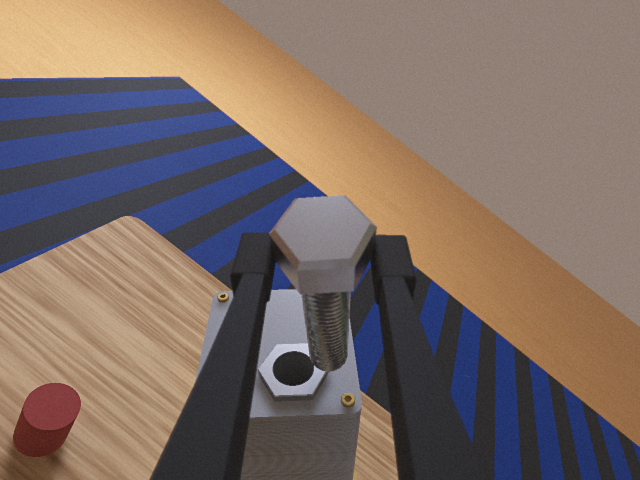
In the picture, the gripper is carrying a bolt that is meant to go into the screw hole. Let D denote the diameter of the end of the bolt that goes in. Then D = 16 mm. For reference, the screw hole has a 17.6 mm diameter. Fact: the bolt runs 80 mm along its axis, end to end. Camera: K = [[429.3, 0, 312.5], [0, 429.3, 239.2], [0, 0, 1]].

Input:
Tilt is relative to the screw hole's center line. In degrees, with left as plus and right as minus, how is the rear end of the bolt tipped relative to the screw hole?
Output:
+3°
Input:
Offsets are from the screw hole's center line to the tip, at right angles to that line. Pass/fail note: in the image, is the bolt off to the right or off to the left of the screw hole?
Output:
Off to the right
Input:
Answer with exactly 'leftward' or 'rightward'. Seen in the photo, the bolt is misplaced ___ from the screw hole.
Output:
rightward
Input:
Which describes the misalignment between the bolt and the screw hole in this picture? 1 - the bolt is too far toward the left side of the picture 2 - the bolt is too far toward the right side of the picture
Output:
2
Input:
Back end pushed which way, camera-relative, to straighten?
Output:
Away from the camera.
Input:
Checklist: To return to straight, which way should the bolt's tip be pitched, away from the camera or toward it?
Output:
The tip should be pitched 15° toward the camera.
